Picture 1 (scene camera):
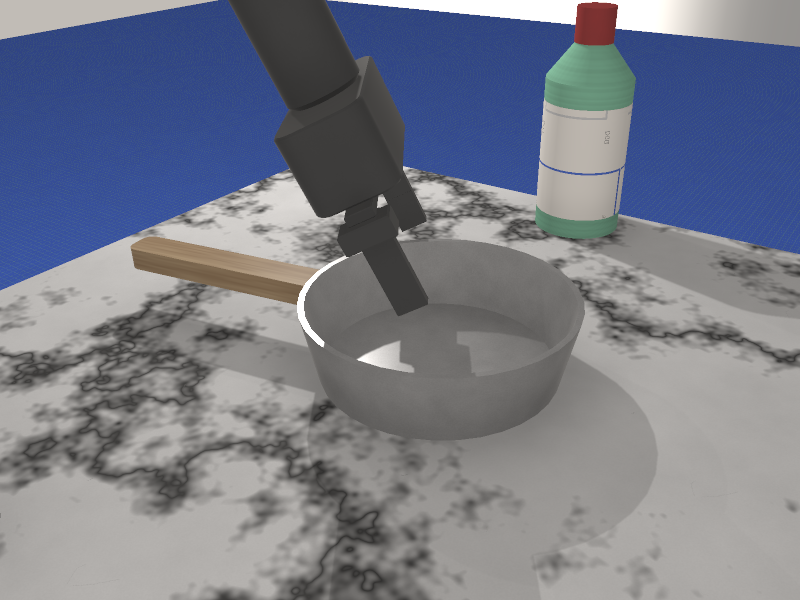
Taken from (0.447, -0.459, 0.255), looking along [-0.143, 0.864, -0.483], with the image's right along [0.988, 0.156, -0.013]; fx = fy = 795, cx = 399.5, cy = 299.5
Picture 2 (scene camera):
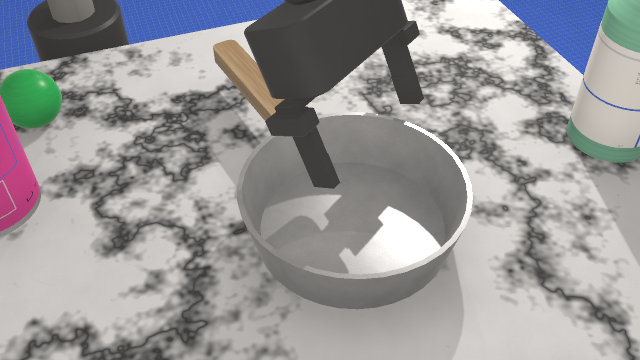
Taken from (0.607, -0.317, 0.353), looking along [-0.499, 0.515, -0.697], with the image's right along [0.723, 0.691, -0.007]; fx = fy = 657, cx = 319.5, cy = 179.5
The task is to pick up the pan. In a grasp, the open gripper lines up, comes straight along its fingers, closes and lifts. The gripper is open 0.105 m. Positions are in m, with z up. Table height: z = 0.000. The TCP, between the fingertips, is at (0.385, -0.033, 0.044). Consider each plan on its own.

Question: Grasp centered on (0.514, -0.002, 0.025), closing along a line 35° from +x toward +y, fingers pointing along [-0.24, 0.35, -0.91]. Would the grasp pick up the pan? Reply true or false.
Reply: false

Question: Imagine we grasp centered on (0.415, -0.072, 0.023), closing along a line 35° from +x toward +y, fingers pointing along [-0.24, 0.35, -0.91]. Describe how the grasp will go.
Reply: A finger hits the pan on the way in.
